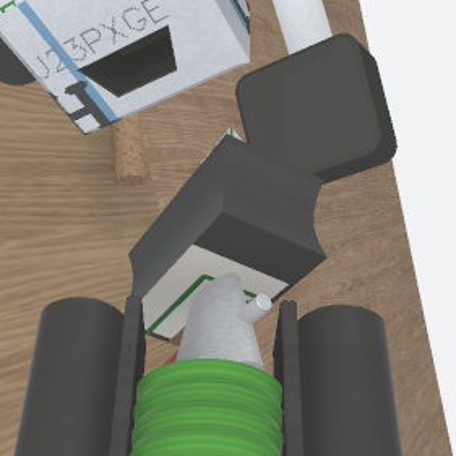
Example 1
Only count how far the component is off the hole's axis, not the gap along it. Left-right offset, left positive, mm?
-14.0 mm
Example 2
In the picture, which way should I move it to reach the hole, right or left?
left
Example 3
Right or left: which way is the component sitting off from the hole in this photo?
right
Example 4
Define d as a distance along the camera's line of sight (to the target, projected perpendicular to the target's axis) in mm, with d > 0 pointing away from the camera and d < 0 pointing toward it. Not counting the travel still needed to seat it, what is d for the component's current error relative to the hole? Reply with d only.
2.0
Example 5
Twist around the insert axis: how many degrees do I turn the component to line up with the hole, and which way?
31°, clockwise
